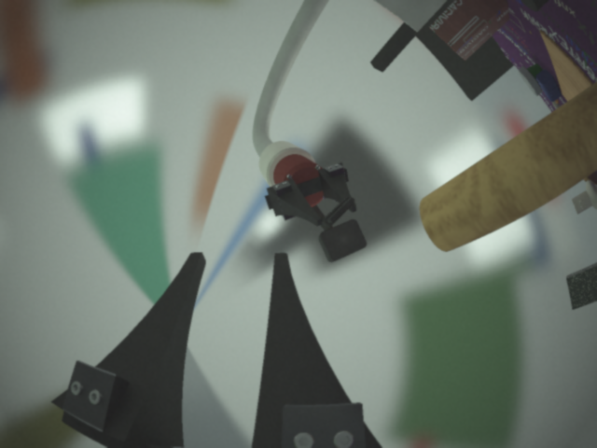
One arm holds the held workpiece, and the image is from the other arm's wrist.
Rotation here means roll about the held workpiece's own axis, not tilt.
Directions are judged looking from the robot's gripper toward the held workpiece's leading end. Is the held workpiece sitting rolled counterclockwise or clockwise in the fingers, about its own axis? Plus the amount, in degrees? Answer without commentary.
22 deg clockwise

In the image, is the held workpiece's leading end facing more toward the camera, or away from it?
Toward

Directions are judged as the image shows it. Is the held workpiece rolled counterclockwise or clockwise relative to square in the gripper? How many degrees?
22 deg counterclockwise
